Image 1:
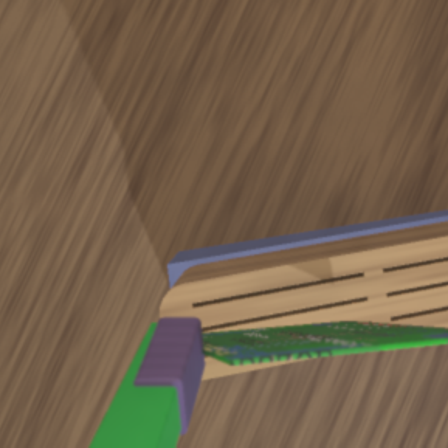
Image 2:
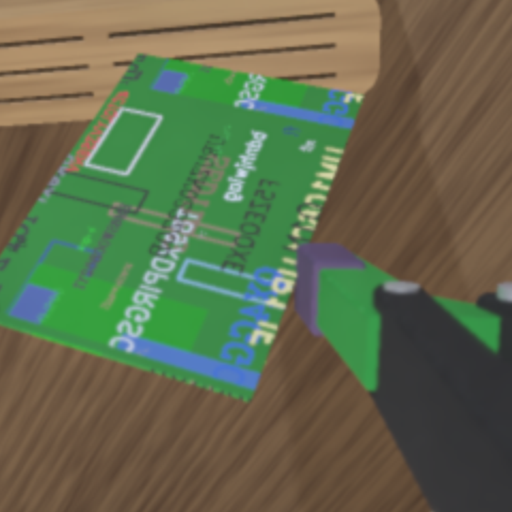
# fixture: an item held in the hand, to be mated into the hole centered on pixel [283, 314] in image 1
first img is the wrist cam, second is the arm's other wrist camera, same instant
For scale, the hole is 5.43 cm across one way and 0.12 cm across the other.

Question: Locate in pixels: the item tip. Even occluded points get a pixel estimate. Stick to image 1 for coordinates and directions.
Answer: [262, 329]
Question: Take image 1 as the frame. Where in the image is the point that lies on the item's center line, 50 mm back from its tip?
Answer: [317, 337]
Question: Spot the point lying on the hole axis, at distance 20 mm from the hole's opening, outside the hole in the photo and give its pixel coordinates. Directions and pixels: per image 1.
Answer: [284, 331]
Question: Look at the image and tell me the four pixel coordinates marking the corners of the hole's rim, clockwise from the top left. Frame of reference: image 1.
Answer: [198, 328], [363, 297], [364, 301], [199, 332]
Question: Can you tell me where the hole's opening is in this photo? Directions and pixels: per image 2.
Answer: [221, 55]
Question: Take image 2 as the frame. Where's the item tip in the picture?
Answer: [246, 73]
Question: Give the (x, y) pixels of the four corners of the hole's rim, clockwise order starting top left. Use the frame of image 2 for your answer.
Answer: [117, 62], [331, 43], [331, 48], [117, 66]
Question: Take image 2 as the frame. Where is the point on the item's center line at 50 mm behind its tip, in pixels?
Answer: [171, 216]
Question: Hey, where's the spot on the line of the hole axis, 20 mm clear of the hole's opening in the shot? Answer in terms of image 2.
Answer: [217, 91]
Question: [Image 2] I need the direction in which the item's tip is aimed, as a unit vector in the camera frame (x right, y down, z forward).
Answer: [0.39, -0.67, 0.62]
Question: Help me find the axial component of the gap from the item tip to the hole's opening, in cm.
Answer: 1.2 cm
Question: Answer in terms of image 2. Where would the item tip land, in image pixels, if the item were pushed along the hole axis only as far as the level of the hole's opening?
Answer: [247, 52]
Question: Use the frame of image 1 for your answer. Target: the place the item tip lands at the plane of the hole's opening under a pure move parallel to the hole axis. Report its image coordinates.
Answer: [262, 318]
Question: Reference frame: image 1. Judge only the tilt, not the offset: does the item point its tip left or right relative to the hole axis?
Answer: Left
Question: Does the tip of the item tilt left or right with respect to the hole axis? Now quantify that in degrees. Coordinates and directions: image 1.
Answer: Left, 15°
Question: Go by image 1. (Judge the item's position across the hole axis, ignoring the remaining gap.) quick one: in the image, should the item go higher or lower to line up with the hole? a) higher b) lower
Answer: a
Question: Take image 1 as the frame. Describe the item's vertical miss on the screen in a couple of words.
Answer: Too far down
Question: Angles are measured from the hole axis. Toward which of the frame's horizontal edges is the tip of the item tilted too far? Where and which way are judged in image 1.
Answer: Toward the bottom edge
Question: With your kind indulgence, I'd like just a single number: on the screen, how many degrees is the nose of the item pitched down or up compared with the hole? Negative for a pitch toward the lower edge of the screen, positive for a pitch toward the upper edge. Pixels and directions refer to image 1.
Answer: -11°
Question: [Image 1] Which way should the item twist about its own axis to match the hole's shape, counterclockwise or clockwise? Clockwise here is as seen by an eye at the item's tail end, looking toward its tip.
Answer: Counterclockwise
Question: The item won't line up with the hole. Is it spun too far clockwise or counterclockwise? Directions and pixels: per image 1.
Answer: It's spun 8° too far clockwise.
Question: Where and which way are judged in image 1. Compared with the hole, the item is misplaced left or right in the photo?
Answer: Left
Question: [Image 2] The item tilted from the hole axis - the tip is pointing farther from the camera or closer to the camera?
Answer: Closer
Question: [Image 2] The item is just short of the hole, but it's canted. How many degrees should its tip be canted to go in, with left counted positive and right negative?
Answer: +15°
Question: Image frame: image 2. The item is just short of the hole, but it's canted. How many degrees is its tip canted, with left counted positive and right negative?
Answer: -15°
